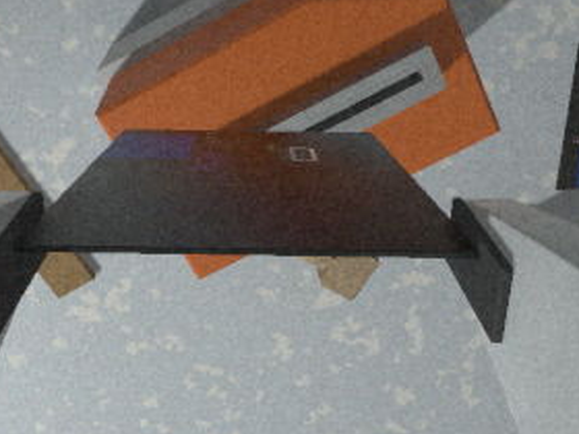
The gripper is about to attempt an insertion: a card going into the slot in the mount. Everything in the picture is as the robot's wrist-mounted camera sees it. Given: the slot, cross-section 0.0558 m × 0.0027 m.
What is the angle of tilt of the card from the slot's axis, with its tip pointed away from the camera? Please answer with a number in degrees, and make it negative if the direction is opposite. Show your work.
Tip at [248, 132]
50 mm back along its center line: [247, 183]
If it were straight, that would be at [262, 222]
The difference has a component of 40.5 px closer to the camera
At about 5.8 px/mm, that's 40.5 / 5.8 = 7.0 mm
Its back end leans asin(7.0 / 50) = 8° that way, so its tip points farther from the camera
Answer: +8

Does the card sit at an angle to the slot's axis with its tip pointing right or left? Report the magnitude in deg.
0 degrees

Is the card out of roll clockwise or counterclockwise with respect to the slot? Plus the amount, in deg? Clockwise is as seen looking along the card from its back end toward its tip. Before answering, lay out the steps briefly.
Across its tip, its midline runs from [131, 131] to [365, 134]
Matched to the slot, that would run from [147, 186] to [353, 76]
So it's rolled about 29° clockwise
Answer: clockwise, 29 degrees

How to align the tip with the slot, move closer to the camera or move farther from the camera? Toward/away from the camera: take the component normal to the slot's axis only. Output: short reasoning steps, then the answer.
Tip at [248, 132], slot at [314, 130]
Gap along the axis ≈ 15.4 mm
Pushed straight in, it lands at [244, 113]
Its miss has a component of 37.0 px closer to the camera
Scale that way ≈ 4.06 px/mm
Offset = 37.0 / 4.06 = 9.1 mm
Answer: farther
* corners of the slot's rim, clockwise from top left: [209, 178], [419, 69], [423, 80], [214, 187]
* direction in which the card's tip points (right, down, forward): [0.01, -0.31, 0.95]
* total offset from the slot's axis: 17.2 mm
